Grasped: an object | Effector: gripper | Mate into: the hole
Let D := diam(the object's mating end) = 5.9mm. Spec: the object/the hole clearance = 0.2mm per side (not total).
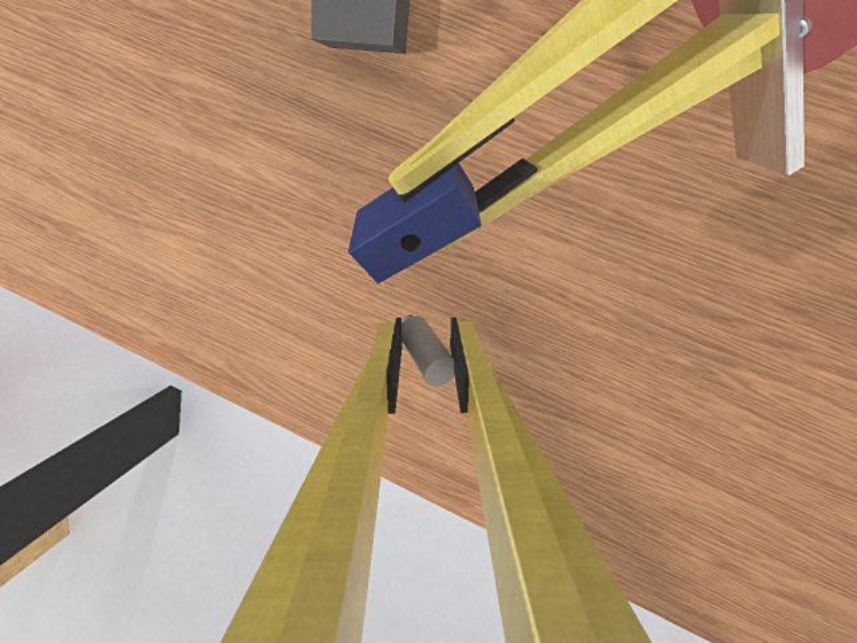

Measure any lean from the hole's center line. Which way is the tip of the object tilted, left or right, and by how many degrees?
Left, 20.4 degrees

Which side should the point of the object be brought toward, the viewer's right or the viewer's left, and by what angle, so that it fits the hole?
The viewer's right, 20.4°

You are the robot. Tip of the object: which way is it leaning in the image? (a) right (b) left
b

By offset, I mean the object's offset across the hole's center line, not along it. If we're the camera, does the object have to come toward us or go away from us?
toward us

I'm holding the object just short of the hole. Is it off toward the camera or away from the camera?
It's off away from the camera.

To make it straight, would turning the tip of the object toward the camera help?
Yes
